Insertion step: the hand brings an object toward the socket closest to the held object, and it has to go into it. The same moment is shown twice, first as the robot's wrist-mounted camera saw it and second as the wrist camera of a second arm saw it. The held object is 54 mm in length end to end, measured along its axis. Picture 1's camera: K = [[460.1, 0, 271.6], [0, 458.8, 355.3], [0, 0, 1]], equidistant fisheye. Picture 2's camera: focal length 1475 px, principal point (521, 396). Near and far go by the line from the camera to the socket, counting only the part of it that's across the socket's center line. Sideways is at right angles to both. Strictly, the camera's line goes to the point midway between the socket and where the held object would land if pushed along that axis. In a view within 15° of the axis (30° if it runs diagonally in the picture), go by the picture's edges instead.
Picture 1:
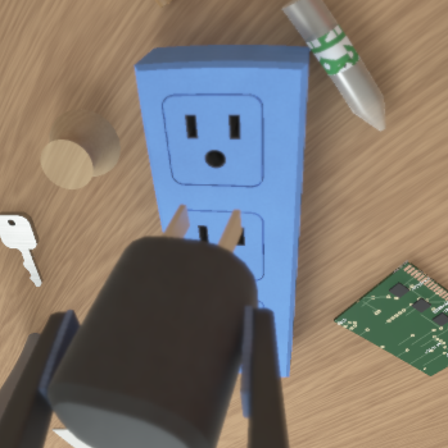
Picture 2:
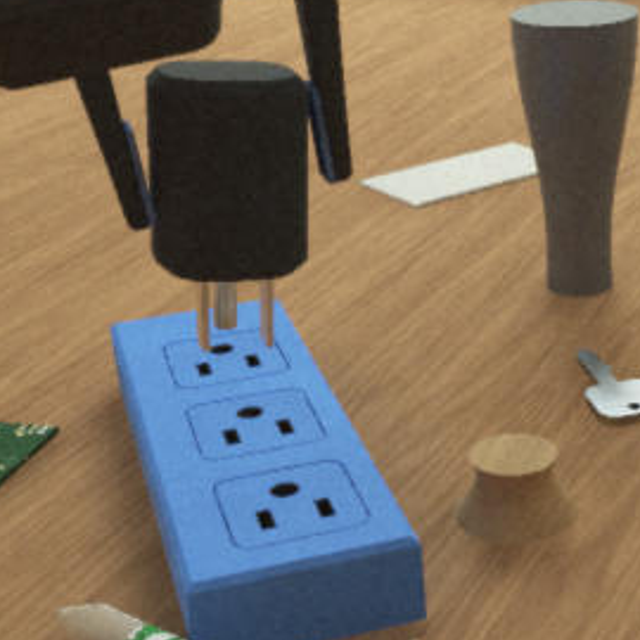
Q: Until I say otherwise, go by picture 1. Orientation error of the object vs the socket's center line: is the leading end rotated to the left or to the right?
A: right

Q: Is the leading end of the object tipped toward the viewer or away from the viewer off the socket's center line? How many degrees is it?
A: toward, 4.5 degrees

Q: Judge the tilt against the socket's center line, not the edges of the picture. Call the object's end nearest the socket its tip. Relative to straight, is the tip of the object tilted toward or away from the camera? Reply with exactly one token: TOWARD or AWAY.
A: TOWARD

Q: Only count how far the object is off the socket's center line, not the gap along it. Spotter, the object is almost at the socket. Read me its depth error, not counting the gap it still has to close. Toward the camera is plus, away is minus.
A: -1.9 mm
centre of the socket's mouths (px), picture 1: (214, 142)
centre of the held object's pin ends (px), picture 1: (214, 233)
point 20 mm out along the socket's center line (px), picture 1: (198, 176)
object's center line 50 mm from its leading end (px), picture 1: (132, 421)
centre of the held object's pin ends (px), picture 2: (230, 337)
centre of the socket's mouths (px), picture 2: (290, 502)
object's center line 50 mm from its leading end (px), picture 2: (227, 91)
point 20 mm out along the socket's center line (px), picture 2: (280, 418)
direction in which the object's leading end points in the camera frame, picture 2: [-0.06, 0.93, 0.37]
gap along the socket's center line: 37.9 mm
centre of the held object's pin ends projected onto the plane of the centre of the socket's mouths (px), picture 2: (252, 498)
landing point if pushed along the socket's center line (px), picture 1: (239, 157)

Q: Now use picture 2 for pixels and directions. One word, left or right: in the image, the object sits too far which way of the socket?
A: left
